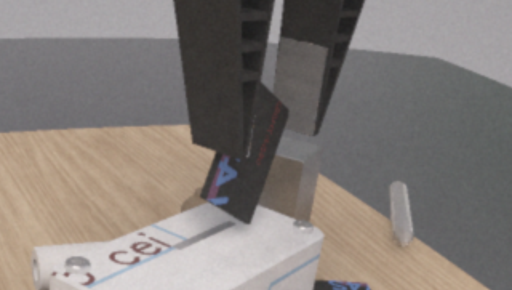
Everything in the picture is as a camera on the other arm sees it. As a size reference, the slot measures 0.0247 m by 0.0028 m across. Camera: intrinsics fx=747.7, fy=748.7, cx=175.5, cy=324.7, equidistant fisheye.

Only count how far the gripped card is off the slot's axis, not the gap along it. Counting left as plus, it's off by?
-4 mm

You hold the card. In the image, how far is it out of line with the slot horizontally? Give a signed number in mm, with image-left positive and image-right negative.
-4 mm

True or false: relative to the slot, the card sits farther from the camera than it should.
False

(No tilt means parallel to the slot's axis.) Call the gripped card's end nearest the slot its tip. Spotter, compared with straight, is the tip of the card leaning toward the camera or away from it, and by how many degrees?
Toward the camera, 28.4°

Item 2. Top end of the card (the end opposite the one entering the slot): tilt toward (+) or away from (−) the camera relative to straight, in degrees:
-28.4°

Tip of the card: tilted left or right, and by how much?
Left by 11.9°
